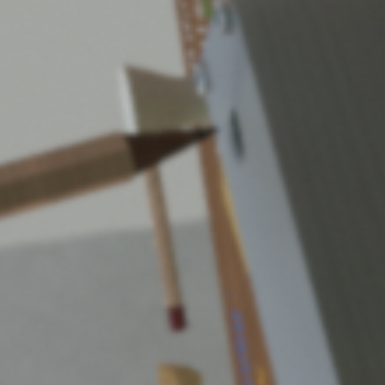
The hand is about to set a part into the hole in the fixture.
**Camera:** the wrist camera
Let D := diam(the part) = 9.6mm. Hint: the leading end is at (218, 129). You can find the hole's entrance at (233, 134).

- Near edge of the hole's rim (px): (239, 133)
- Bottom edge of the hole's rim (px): (239, 161)
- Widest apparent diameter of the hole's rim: 55 px
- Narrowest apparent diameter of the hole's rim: 12 px
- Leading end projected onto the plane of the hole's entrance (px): (233, 127)
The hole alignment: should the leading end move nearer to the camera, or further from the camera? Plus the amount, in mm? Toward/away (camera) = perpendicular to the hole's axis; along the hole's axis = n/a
Hard to tell from this view: somewhere between 8.0 mm nearer and 5.0 mm further. A closer look or another angle would help.
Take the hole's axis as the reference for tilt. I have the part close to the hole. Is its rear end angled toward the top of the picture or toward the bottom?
Bottom
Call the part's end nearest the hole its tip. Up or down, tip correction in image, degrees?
Down 7°
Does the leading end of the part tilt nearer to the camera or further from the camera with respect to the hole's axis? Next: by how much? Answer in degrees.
Further, 4 deg
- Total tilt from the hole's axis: 8 deg
